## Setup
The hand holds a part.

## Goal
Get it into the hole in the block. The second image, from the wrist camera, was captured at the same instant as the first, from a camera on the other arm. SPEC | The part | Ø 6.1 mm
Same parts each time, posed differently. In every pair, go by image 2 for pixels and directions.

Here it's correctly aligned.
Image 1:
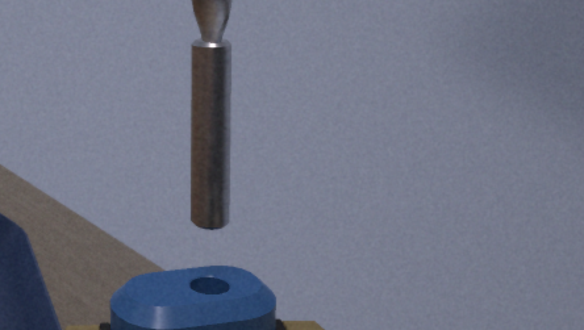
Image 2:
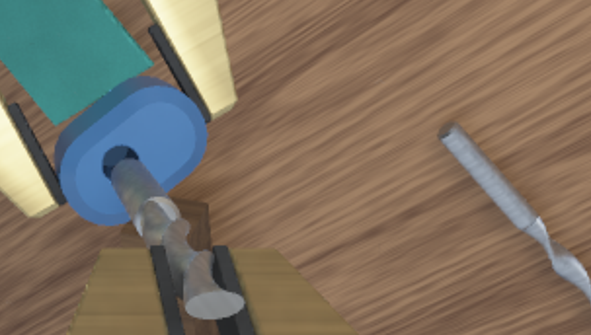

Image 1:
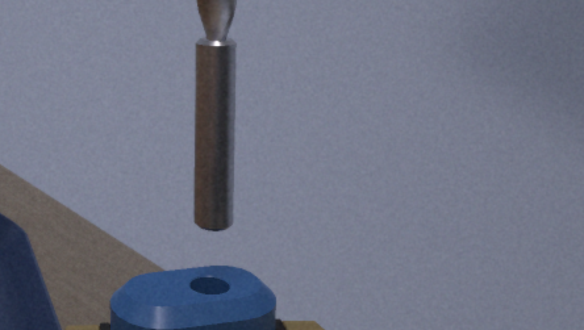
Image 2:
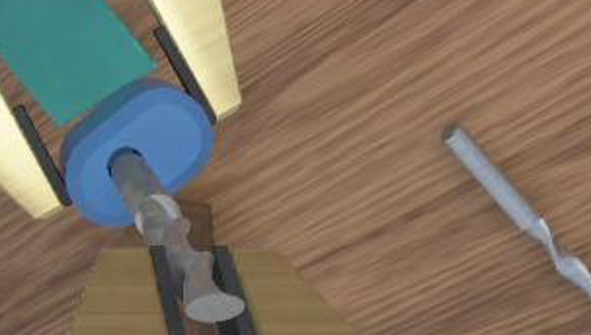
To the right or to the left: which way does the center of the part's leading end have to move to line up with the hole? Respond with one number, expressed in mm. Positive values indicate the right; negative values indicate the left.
+0.9
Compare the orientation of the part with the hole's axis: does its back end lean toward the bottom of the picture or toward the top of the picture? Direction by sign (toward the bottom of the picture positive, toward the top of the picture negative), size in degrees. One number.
+1
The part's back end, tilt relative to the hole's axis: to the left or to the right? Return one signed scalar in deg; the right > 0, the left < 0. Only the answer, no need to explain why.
0
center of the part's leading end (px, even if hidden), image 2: (129, 171)
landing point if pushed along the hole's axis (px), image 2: (121, 159)
